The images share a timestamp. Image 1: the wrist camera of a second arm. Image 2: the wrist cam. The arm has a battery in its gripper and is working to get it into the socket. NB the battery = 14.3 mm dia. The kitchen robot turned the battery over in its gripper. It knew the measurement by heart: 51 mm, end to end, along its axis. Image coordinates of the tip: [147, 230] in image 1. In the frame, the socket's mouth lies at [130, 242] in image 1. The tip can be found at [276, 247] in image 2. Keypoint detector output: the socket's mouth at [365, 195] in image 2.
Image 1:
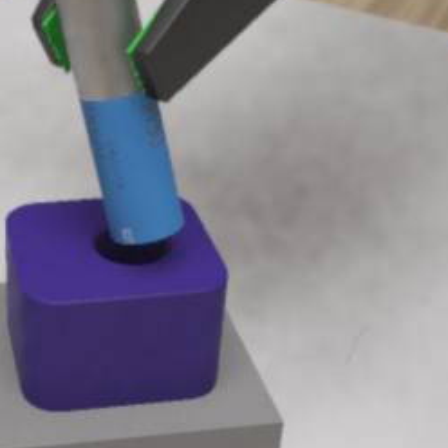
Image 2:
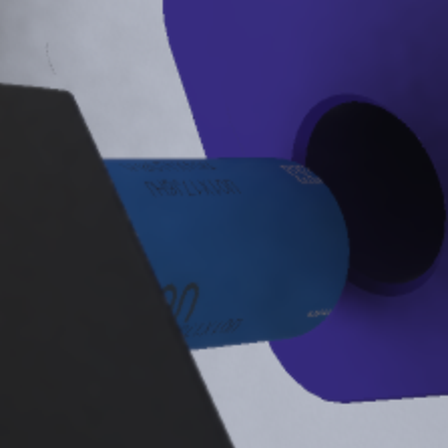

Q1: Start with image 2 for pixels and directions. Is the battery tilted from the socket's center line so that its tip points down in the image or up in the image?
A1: Down
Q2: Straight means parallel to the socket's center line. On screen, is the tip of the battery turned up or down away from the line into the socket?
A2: down
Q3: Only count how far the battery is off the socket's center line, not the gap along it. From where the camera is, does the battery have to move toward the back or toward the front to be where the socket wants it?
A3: front
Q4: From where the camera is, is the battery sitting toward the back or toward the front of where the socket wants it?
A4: back
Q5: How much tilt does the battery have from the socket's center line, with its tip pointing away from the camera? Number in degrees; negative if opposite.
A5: 15
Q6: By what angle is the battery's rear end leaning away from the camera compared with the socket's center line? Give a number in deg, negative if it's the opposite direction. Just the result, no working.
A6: -15
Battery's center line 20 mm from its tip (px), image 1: [126, 133]
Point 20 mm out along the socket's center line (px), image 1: [135, 155]
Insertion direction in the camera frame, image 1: [0.02, 0.87, 0.49]
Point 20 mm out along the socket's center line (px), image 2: [170, 267]
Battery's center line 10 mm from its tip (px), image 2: [195, 253]
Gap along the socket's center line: 6.0 mm
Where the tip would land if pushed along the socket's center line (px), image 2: [330, 227]
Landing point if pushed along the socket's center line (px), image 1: [146, 255]
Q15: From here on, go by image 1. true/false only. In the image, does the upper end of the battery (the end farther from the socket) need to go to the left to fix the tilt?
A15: false
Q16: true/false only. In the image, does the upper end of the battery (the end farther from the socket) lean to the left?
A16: true
